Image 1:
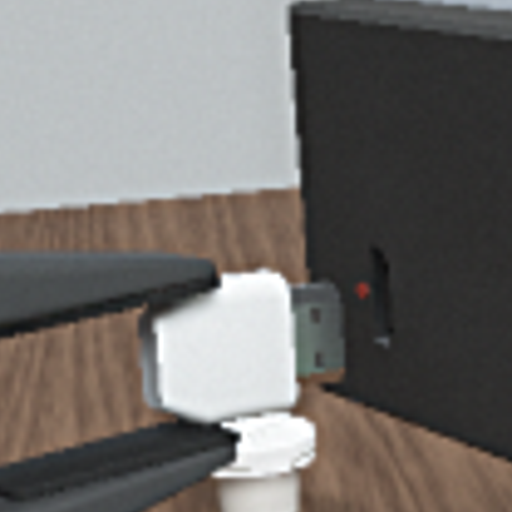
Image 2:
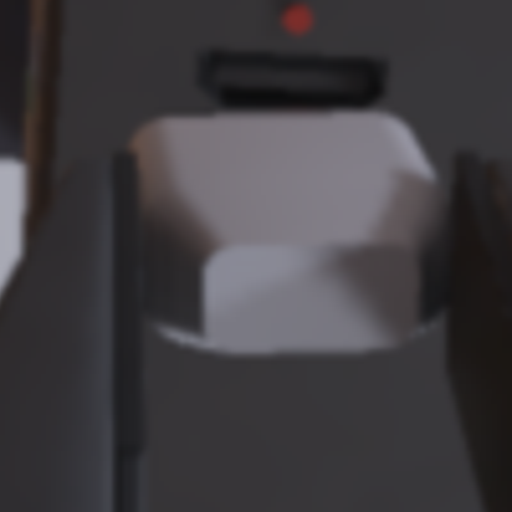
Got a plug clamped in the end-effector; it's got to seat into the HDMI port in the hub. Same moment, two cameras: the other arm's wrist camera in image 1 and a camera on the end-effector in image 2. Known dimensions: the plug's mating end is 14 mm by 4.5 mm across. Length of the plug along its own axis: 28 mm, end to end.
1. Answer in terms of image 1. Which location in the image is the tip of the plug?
(337, 331)
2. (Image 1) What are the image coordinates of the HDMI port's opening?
(381, 296)
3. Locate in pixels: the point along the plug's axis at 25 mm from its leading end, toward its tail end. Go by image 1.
(172, 357)
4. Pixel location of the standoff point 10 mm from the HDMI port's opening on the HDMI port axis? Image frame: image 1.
(321, 309)
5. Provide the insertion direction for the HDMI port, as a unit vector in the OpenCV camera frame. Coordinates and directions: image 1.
[0.81, -0.15, 0.57]
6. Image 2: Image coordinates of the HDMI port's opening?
(291, 83)
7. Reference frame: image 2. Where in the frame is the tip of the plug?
(254, 139)
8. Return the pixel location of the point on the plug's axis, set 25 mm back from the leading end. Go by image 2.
(303, 275)
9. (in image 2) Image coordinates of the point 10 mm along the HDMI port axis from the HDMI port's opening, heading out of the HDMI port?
(305, 136)
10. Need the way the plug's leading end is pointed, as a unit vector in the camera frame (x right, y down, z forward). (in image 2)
[-0.06, -0.16, 0.99]
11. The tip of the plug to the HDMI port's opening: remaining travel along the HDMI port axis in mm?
8.3 mm
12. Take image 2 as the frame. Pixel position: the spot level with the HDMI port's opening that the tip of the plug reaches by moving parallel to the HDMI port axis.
(245, 95)
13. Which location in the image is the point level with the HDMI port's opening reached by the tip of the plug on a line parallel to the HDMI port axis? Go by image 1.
(387, 320)
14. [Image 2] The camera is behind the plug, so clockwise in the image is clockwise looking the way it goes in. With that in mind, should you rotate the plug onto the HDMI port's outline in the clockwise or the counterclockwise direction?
Rotate it in the clockwise direction.
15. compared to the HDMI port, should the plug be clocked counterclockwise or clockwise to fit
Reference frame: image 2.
clockwise
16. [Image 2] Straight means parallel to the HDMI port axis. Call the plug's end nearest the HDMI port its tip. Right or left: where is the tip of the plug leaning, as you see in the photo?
left
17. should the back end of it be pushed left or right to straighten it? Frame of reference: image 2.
left
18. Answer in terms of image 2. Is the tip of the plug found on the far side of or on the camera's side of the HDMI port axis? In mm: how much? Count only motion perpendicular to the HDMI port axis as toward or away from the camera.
Far side, 0.1 mm
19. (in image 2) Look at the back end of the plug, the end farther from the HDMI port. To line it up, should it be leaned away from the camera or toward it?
Away
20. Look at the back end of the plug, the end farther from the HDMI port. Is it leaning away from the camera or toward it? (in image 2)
Toward it
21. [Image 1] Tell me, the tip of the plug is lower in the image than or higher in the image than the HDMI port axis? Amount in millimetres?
Lower, 3.5 mm
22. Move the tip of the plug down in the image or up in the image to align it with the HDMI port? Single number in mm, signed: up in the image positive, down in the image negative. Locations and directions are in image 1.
3.5
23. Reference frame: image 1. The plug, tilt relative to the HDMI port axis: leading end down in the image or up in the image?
Down
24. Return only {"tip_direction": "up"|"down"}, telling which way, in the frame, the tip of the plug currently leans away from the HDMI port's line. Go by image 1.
{"tip_direction": "down"}
